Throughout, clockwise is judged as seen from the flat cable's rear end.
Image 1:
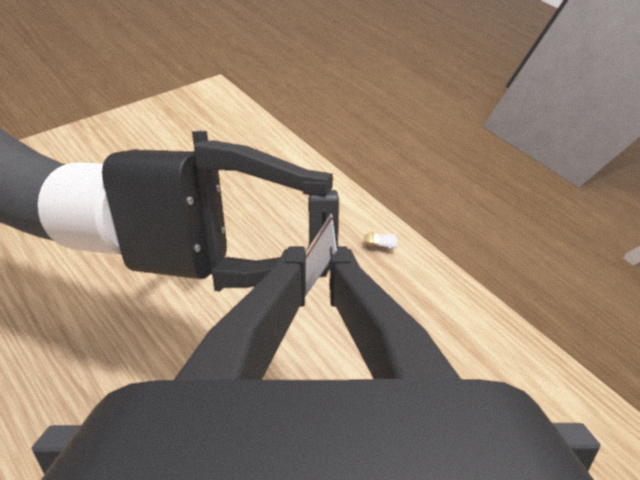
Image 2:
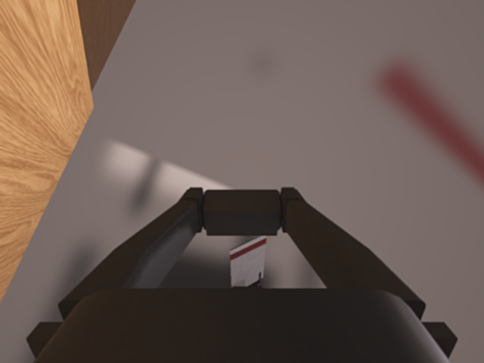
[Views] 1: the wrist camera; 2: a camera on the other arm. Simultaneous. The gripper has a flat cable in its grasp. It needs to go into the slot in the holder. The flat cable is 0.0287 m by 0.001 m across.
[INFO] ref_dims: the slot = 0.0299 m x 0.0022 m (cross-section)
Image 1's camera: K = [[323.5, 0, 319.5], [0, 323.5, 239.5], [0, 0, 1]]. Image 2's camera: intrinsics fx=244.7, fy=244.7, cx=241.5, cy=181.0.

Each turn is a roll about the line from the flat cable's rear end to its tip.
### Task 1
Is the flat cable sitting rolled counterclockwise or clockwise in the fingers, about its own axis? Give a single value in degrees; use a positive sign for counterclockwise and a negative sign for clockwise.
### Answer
-31
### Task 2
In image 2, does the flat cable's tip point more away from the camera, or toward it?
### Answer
Toward
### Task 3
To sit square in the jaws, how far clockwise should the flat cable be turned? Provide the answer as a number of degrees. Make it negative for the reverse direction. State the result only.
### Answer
-31
